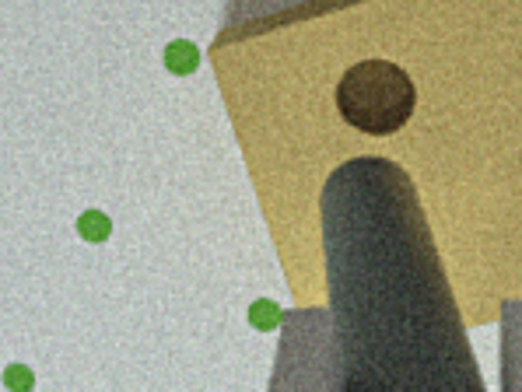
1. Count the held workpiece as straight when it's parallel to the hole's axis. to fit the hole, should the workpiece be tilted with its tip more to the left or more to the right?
right
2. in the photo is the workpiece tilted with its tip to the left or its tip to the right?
left
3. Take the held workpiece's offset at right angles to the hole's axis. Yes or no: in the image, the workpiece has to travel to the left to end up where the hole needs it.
No
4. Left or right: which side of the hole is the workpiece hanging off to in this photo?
left
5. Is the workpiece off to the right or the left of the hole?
It's off to the left.
